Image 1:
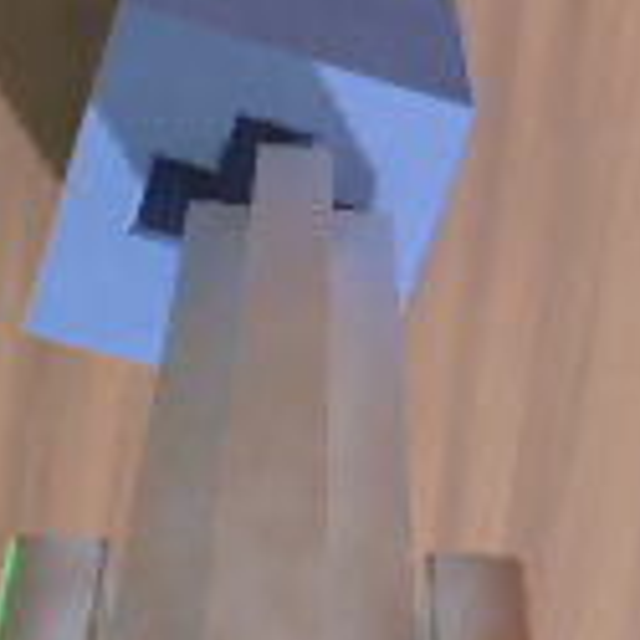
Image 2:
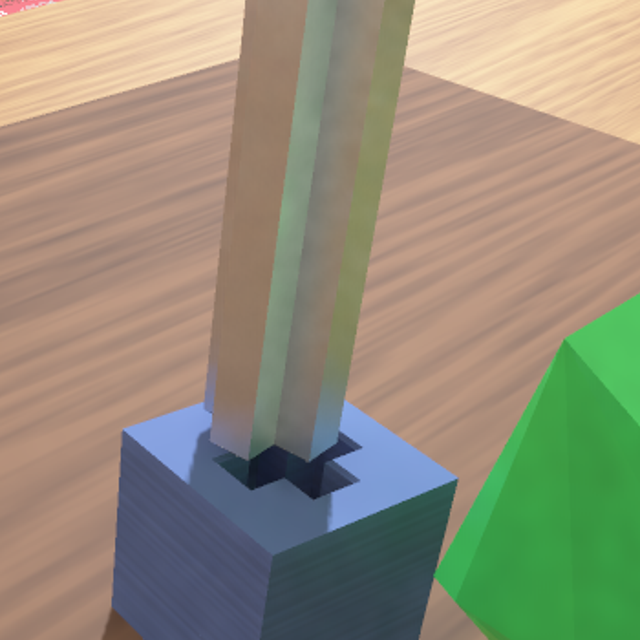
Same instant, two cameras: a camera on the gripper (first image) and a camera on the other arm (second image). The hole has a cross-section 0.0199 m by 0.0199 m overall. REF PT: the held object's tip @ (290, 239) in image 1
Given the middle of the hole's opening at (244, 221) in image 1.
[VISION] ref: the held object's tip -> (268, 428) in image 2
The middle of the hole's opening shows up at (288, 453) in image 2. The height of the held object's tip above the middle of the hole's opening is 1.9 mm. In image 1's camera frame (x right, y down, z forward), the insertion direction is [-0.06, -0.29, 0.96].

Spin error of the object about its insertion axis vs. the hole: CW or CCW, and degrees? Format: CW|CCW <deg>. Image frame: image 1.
CCW 14
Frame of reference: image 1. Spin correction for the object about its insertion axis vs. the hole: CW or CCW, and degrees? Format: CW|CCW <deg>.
CW 14
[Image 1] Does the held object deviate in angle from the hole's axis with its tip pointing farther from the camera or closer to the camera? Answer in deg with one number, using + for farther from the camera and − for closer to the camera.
0
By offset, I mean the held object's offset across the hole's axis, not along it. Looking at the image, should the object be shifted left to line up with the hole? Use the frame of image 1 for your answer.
Yes
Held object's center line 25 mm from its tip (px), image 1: (282, 359)
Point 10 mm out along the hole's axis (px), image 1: (239, 264)
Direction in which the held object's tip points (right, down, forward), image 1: [-0.06, -0.29, 0.96]
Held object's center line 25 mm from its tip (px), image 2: (290, 272)
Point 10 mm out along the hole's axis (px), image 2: (297, 394)
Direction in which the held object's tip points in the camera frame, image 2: [-0.06, 0.80, 0.60]
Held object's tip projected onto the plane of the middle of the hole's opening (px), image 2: (267, 438)
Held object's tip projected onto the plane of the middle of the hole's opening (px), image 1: (290, 231)
